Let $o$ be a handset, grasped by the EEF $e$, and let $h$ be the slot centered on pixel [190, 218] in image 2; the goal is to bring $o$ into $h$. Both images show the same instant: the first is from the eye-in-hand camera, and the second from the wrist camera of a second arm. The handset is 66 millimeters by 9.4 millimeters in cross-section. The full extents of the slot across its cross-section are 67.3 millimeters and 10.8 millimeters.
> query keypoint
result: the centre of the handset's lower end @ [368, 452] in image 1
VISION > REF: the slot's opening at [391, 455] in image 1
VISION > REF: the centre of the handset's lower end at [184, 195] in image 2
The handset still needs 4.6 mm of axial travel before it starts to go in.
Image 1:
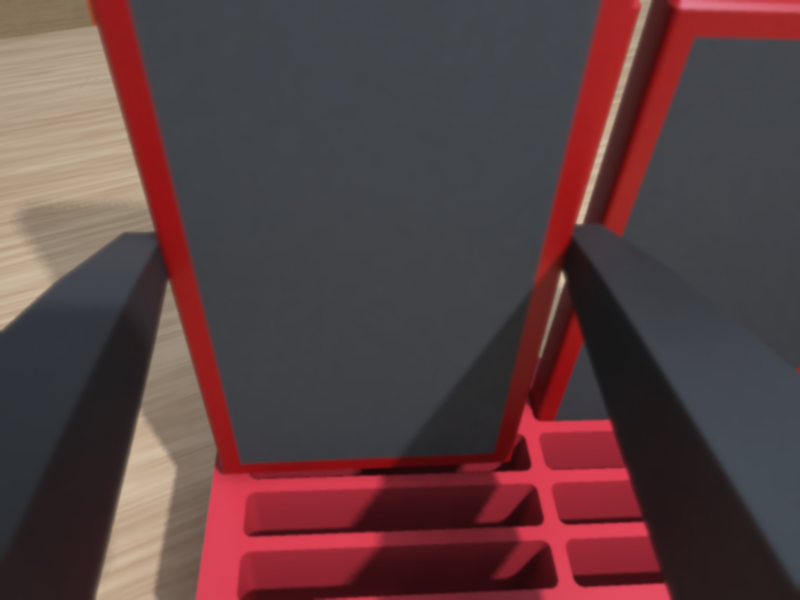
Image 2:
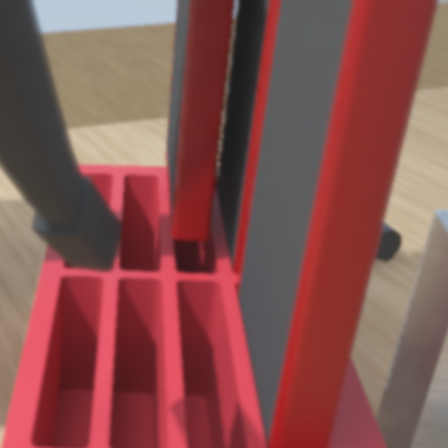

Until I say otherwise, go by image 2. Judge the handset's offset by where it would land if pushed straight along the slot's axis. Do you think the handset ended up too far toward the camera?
No
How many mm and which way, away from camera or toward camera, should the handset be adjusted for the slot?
5.7 mm toward the camera.
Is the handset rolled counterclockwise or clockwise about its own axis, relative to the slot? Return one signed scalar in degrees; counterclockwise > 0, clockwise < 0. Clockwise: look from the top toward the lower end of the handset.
0
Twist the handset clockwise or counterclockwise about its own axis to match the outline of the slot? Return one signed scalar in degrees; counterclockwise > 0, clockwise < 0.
0
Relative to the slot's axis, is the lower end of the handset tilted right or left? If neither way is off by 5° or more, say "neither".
neither
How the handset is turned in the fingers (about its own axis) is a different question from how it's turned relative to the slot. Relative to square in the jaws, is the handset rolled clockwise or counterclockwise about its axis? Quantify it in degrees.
0°
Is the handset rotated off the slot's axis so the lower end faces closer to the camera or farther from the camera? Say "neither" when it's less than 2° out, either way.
neither
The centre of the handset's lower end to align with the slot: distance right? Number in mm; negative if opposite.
2.4
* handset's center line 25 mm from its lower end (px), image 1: [368, 386]
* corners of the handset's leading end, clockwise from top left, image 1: [230, 443], [501, 432], [506, 460], [226, 473]
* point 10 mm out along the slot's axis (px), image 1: [393, 431]
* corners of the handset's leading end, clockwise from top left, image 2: [167, 158], [192, 159], [205, 241], [174, 240]
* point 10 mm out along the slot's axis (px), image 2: [194, 184]
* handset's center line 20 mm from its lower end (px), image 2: [190, 123]
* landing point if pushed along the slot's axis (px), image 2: [183, 210]
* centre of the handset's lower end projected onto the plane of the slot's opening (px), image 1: [367, 463]
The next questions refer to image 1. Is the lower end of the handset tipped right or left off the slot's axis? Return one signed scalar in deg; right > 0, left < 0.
1
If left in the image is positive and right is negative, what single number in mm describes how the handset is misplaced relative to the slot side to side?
+5.6 mm
